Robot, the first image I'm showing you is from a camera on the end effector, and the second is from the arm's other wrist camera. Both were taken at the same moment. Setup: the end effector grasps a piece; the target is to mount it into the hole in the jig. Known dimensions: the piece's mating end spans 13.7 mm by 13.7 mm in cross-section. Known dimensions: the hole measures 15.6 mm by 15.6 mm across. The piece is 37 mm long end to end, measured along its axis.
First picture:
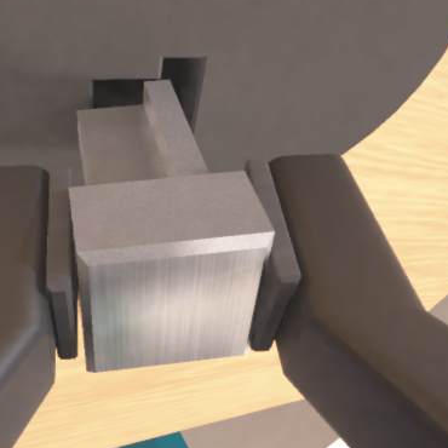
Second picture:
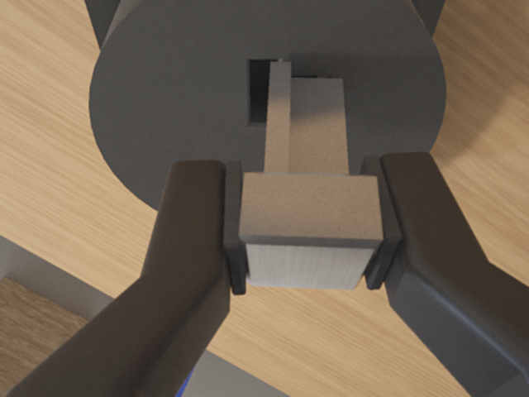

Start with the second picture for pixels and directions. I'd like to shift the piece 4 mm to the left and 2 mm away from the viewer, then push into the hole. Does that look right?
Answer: Not yet. Swing the piece's back end 6° to the right and 8° toward the viewer, pivoting on its leading end. Twist it 2° clockwise, as seen from its back end. Then make that move, and guide it straight in.
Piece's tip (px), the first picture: (123, 124)
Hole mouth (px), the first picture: (144, 103)
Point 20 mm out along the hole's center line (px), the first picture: (156, 203)
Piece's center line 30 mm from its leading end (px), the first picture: (160, 264)
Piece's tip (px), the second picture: (305, 89)
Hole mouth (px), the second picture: (287, 94)
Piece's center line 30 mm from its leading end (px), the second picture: (305, 225)
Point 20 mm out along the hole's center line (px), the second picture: (296, 164)
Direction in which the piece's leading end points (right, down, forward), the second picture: [0.05, -0.86, 0.51]
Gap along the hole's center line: 2 mm
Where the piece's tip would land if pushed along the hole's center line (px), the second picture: (304, 84)
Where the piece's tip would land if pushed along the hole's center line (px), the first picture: (122, 116)

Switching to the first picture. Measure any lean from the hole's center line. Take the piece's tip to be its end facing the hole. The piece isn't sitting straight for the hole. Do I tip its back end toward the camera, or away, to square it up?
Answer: Away

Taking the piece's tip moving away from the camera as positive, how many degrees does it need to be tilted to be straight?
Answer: -9°
